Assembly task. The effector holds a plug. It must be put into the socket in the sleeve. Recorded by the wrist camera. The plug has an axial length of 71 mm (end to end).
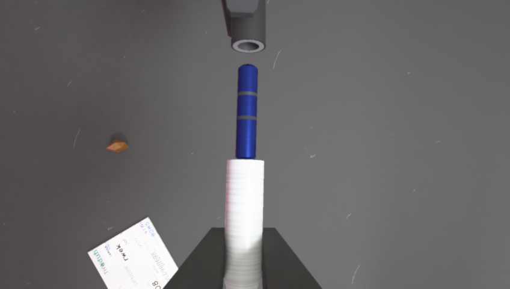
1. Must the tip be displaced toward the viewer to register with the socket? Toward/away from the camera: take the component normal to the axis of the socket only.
No
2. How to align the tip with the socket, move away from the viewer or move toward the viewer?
Away
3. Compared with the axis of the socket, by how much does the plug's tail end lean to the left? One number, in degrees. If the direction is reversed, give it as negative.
0.9
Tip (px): [248, 66]
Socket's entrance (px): [248, 46]
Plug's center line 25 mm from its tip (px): [245, 144]
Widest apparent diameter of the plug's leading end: 14 px
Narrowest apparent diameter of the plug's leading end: 5 px
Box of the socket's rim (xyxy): [237, 41, 259, 50]
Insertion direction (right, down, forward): [0.01, -0.99, 0.11]
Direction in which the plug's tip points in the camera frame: [0.02, -0.99, 0.10]
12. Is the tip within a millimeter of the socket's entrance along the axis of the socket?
No
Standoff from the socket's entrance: 8 mm
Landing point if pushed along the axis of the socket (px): [248, 43]
